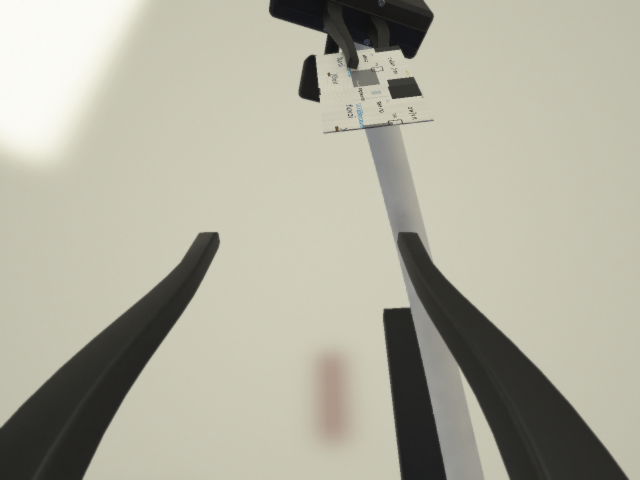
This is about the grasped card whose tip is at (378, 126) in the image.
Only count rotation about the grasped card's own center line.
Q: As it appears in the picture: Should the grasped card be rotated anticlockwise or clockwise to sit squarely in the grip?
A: clockwise

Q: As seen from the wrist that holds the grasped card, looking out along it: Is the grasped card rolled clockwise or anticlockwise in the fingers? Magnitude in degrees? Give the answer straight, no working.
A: 22.0° clockwise

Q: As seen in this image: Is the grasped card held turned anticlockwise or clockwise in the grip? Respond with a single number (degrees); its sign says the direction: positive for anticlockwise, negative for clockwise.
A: 22.0

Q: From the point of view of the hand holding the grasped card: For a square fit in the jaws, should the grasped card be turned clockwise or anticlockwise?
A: anticlockwise
